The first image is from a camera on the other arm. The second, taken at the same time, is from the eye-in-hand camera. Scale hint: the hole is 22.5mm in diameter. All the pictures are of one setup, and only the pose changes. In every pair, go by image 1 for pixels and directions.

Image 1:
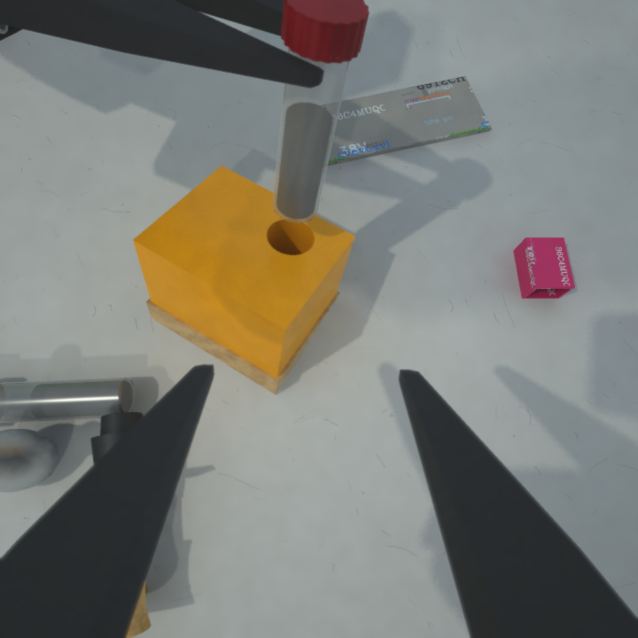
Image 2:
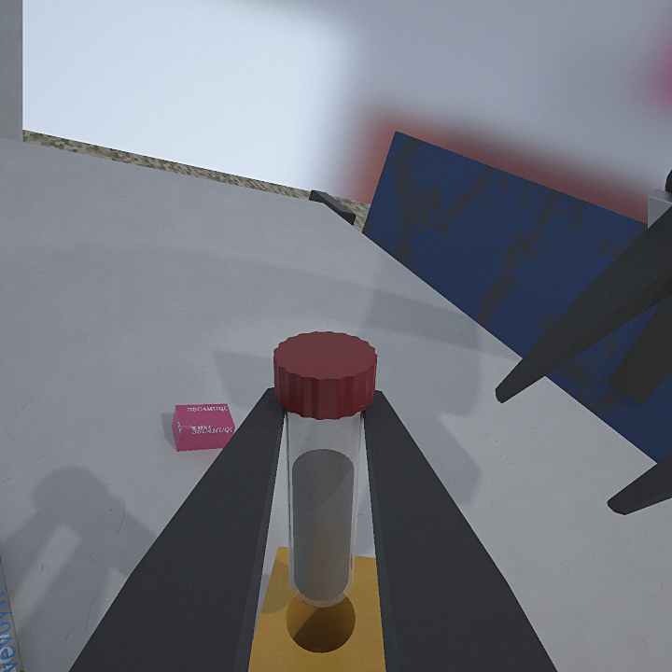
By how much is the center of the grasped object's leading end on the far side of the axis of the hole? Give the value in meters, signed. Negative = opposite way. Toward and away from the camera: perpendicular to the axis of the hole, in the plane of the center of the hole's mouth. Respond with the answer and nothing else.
+0.0002

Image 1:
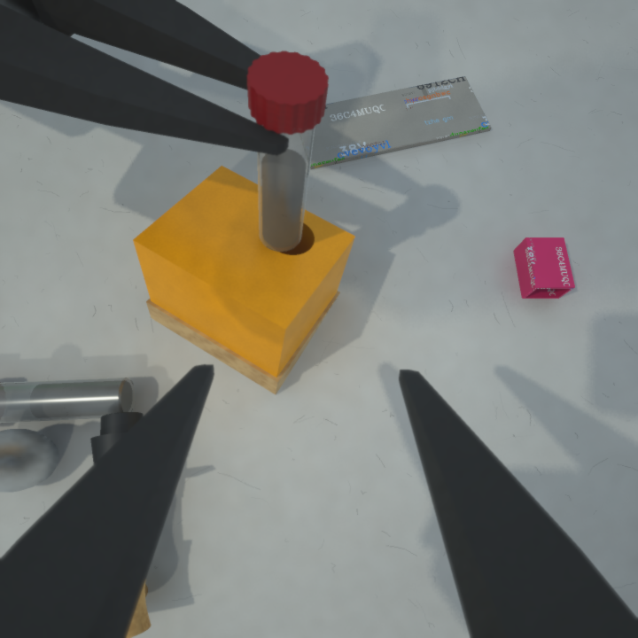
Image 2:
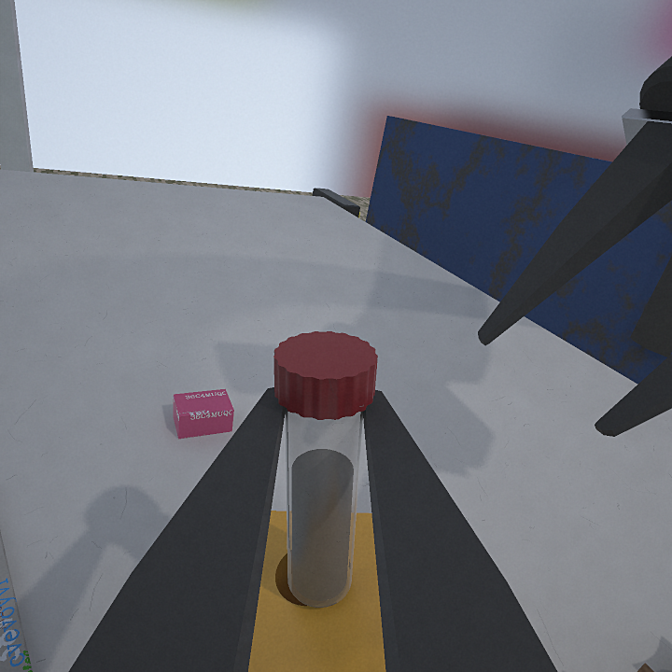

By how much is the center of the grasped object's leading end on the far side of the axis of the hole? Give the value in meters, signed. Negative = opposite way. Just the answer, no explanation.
-0.0017
